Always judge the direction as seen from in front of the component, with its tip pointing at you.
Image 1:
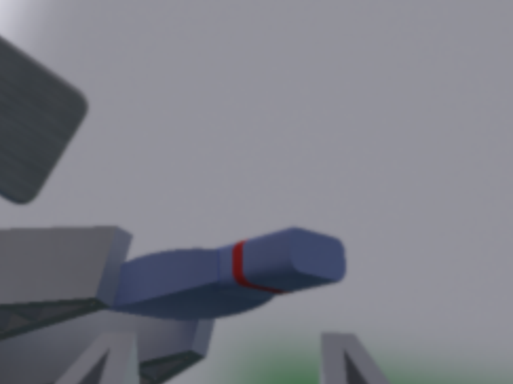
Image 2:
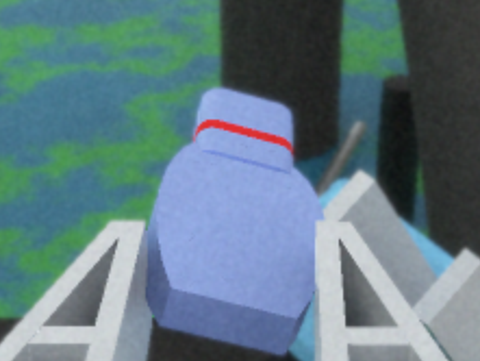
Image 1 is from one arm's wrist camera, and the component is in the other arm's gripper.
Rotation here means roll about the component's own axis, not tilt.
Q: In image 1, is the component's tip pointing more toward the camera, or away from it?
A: toward
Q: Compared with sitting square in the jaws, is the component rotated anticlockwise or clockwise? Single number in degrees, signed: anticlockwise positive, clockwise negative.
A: 16.8
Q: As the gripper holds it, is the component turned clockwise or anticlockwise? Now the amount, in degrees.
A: 16.8° anticlockwise
